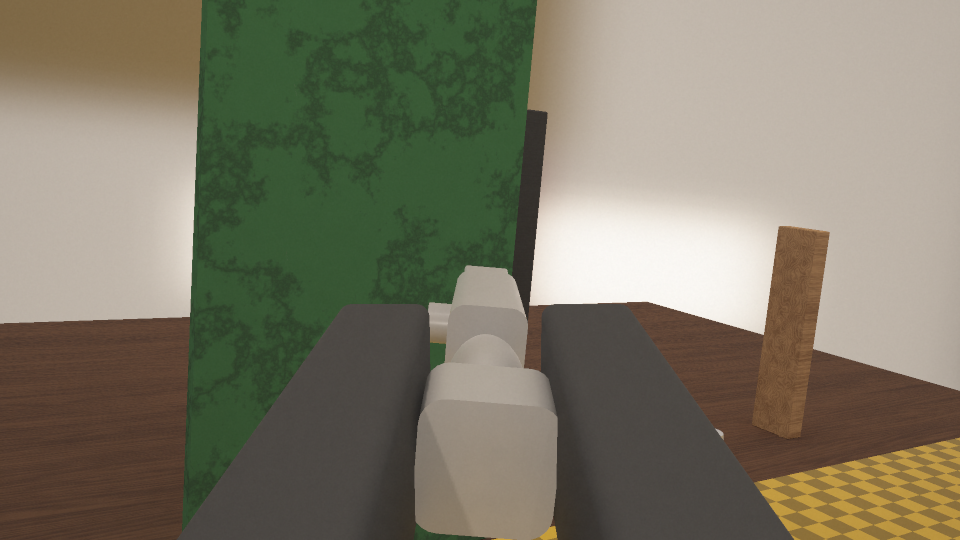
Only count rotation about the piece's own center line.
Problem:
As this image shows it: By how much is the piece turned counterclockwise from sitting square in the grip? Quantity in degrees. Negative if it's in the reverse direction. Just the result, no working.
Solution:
-5
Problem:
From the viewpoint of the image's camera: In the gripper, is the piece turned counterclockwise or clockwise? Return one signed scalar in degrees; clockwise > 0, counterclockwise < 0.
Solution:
5
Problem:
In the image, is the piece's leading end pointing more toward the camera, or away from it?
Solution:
Away
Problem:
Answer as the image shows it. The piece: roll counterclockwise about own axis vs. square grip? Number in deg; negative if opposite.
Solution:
-5
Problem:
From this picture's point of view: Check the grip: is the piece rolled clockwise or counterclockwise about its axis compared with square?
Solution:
Clockwise
